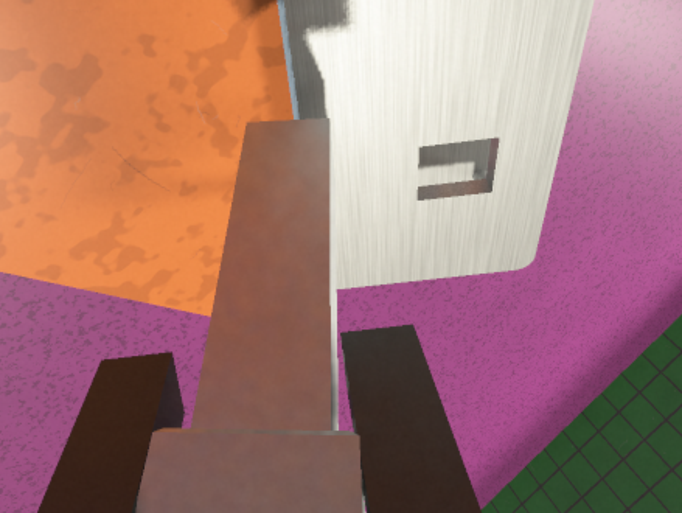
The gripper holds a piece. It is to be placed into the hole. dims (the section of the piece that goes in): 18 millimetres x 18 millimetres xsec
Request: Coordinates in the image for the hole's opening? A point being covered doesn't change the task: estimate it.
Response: (456, 170)

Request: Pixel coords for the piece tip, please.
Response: (292, 152)

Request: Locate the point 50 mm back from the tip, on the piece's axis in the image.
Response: (276, 362)

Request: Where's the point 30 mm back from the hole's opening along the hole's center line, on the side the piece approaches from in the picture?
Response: (495, 271)

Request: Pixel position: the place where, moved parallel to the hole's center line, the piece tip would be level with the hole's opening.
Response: (290, 128)

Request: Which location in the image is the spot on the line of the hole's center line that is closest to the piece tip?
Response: (465, 193)

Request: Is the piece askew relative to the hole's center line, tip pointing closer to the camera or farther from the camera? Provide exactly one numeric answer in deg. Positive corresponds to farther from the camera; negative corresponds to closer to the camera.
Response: 4

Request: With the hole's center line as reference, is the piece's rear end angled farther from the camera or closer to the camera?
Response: Closer

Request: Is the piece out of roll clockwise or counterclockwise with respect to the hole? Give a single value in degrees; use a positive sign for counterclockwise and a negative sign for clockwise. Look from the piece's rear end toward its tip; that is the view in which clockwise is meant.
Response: 0

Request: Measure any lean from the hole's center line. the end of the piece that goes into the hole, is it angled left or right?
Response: right

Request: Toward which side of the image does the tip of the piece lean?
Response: Right

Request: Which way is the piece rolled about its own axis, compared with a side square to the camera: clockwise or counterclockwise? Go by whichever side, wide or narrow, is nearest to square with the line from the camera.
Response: Counterclockwise

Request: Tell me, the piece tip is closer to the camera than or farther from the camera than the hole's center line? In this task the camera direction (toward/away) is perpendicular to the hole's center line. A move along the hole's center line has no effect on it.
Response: Closer

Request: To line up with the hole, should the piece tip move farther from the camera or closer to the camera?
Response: Farther
